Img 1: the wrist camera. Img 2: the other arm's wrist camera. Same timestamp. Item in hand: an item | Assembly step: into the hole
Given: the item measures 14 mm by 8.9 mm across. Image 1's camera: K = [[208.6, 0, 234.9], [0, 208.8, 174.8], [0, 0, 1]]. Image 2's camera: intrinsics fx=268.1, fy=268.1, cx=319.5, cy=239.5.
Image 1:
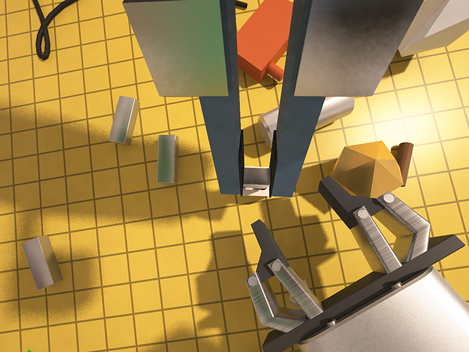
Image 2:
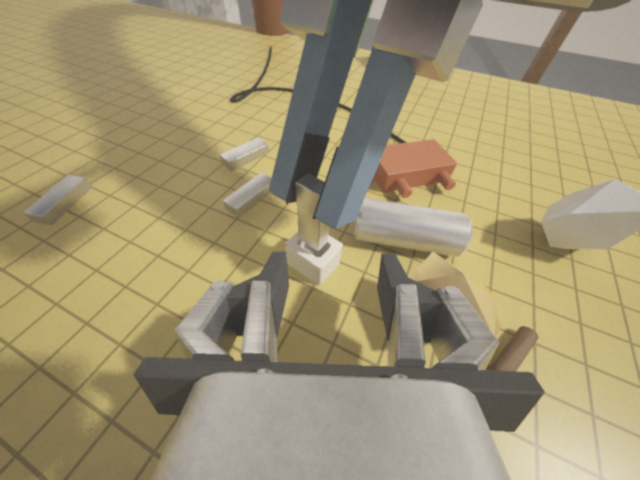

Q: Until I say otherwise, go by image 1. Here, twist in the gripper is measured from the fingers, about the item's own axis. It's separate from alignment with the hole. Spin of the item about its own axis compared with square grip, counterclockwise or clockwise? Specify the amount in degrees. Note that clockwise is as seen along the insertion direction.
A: 0 deg
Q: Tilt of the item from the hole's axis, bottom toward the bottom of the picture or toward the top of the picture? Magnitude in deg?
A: 0 deg
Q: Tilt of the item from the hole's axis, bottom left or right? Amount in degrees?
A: 0 deg
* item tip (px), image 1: [254, 181]
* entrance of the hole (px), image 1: [254, 181]
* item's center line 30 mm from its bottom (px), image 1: [256, 178]
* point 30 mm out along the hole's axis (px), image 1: [256, 177]
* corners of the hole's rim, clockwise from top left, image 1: [242, 172], [267, 173], [266, 190], [242, 189]
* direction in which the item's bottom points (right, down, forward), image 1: [0.06, 0.10, 0.99]
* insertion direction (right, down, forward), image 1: [0.06, 0.10, 0.99]
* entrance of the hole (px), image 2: [313, 243]
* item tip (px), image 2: [313, 239]
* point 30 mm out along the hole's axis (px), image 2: [314, 205]
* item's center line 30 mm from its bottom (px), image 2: [313, 199]
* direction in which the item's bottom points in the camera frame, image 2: [-0.03, 0.62, 0.79]
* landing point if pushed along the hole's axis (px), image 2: [312, 244]
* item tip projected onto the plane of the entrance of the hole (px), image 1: [254, 182]
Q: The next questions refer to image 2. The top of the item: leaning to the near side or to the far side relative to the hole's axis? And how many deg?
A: 0 deg
